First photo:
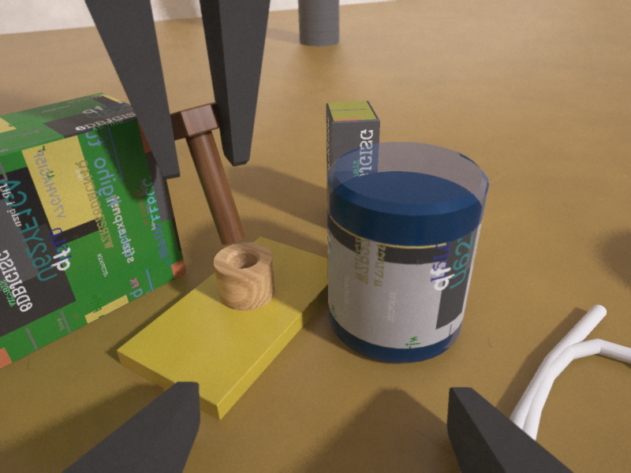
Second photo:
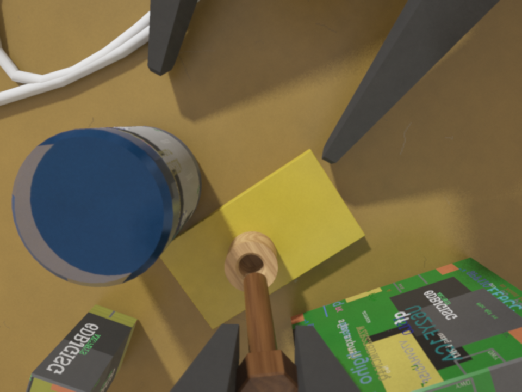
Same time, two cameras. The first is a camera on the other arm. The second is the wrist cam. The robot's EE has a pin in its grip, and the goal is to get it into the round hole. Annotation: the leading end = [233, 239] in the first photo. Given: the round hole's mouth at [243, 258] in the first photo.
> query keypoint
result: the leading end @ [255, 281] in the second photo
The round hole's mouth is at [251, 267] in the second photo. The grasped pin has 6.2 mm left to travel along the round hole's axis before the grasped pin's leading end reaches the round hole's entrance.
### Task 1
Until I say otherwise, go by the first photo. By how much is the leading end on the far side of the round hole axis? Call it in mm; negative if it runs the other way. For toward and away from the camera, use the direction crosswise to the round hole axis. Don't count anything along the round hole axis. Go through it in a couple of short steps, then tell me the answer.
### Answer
The first photo: leading end at [233, 239], round hole at [243, 258]
The second photo: leading end at [255, 281], round hole at [251, 267]
Let g be the gap along the axis, d the offset away from the first photo's camera, and s the offset to the right in the first photo
s ≈ -2.2 mm
In the first photo it looks 6.5 mm out along the axis: 0.82 g + 0.57 d = 6.5
In the second photo it looks 4.6 mm out along the axis: 0.34 g + 0.93 d - 0.12 s = 4.6
Solving: g = 6.3 mm, d = 2.4 mm
So: 2.4

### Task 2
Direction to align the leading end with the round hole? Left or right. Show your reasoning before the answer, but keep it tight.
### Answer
Leading end at [233, 239], round hole at [243, 258]
Gap along the axis ≈ 6.2 mm
Pushed straight in, it lands at [235, 255]
Its miss has a component of 6.9 px left
Scale that way ≈ 3.07 px/mm
Offset = 6.9 / 3.07 = 2.2 mm
So: right

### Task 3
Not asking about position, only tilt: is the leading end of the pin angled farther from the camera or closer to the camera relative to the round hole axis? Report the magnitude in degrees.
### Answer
18° closer

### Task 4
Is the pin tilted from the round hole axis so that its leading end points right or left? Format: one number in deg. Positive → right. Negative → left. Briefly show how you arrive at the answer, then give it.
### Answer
Leading end at [233, 239]
30 mm back along its center line: [203, 149]
If it were straight, that would be at [221, 153]
The difference has a component of 18.2 px left
At about 3.41 px/mm, that's 18.2 / 3.41 = 5.3 mm
Its tail end leans asin(5.3 / 30) = 10° that way, so its leading end points right
So: 10

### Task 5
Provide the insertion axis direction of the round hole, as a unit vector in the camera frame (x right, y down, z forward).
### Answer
[0.02, 0.84, 0.54]

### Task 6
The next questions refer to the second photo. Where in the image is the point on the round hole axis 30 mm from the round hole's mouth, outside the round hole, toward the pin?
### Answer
[247, 303]

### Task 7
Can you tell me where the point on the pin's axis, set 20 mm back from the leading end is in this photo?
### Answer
[260, 326]

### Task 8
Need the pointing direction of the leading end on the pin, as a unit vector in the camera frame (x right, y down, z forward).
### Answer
[-0.09, -0.50, 0.86]

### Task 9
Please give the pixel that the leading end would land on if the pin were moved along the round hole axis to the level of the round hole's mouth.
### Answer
[255, 275]

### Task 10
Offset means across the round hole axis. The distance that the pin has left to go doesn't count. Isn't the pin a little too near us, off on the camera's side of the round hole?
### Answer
No

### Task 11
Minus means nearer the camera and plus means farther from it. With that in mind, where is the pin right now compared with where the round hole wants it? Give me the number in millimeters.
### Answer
+2.7 mm

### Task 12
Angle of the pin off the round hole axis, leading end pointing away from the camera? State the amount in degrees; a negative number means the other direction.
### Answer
-19

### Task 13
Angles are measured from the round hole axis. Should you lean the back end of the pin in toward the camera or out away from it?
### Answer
toward
